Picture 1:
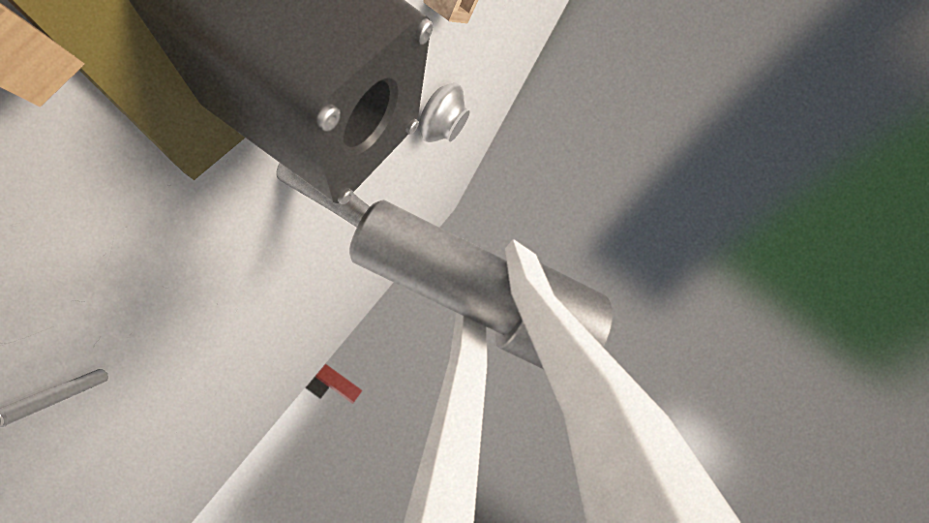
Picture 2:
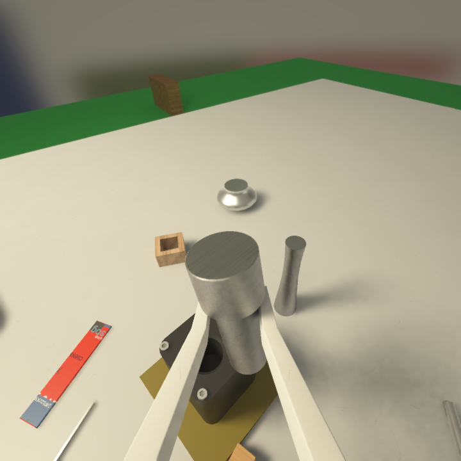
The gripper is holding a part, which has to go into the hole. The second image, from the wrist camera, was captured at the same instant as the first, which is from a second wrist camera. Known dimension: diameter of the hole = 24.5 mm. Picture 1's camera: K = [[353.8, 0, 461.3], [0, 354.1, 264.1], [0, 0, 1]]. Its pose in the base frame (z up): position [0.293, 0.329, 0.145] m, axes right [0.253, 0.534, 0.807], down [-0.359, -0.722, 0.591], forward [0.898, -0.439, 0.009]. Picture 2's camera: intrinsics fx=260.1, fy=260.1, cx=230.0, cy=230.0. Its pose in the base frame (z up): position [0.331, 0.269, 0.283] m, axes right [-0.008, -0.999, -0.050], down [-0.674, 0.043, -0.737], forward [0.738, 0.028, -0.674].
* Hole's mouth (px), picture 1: (371, 118)
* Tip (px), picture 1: (363, 228)
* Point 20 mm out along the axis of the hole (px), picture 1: (420, 154)
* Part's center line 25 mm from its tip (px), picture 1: (429, 260)
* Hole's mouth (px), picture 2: (205, 353)
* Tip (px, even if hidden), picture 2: (248, 356)
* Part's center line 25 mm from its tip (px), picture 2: (242, 333)
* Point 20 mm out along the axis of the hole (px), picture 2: (202, 340)
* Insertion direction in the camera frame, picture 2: [0.05, 0.74, 0.67]
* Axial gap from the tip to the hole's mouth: 18.6 mm
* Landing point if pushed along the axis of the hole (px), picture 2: (248, 367)
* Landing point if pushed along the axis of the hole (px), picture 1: (320, 196)
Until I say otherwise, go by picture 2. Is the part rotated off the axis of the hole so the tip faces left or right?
Right
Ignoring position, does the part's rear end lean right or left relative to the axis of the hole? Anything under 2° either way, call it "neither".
Left
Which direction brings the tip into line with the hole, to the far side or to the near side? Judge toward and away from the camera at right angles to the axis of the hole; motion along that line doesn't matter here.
Far side
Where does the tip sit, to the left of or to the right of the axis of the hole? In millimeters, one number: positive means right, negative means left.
27.8
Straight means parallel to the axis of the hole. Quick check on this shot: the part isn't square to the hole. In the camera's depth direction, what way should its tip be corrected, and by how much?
Away from the camera, 9°
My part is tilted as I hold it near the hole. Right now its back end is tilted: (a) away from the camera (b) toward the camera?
a
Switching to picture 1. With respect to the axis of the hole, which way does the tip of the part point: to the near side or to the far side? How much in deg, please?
4° to the near side
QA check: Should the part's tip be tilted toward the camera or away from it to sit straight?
The tip should be tilted 4° away from the camera.
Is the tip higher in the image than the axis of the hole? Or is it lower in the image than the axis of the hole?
Lower
